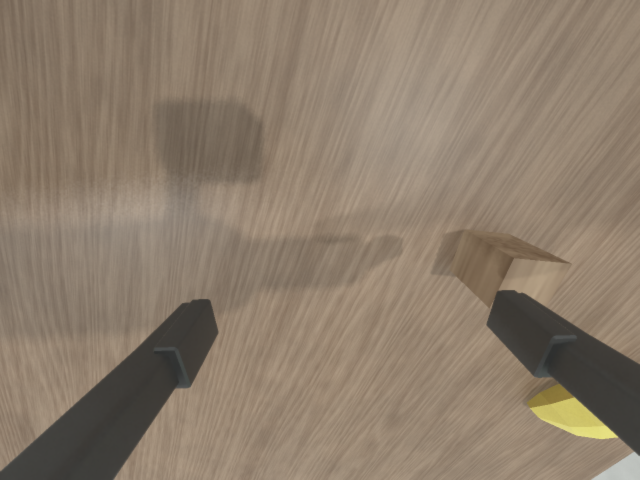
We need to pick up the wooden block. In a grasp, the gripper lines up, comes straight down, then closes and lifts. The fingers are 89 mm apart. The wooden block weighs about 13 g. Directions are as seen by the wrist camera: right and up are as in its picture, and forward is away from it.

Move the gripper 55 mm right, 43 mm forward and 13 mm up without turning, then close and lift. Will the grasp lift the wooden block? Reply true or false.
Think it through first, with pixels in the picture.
Open fingertips: (361, 261) and (535, 256)
Their height above the table: 12 mm
Way in: clear.
The fingers overlap it by 22 mm from their tips.
Width at the pads: 26 mm
Once gripped, the pads press on it head-on.
Weight: about 13 g
Center of mass: (500, 267), 3 mm horizontally from the middle of where it's gripped
The pads can hold that.
Answer: true

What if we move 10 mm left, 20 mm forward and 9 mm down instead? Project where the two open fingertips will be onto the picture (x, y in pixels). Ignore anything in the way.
(212, 322) and (429, 316)

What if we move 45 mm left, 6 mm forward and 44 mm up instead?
(93, 184) and (349, 176)

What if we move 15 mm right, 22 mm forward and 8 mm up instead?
(274, 279) and (486, 273)
